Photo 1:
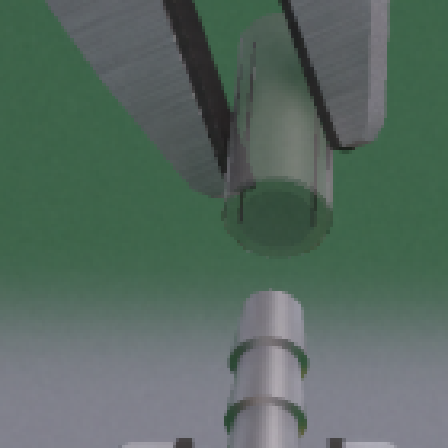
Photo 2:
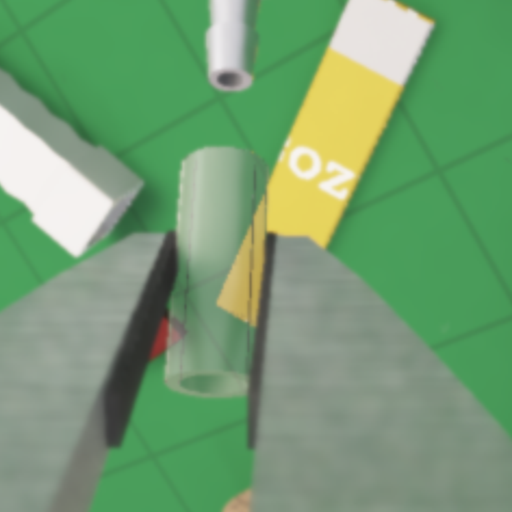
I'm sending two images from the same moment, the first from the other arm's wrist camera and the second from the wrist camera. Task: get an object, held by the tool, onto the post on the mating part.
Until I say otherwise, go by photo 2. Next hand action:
It's lined up and straight, so slide it straight on.
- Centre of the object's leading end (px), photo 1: (277, 220)
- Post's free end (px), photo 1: (271, 311)
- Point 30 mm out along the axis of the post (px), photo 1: (283, 102)
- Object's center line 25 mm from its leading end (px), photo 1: (286, 60)
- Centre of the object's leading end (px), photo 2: (225, 166)
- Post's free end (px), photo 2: (230, 79)
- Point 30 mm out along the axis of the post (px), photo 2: (217, 309)
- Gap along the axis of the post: 12 mm
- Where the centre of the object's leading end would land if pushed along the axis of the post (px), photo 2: (230, 79)
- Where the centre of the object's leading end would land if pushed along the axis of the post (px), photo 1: (271, 311)
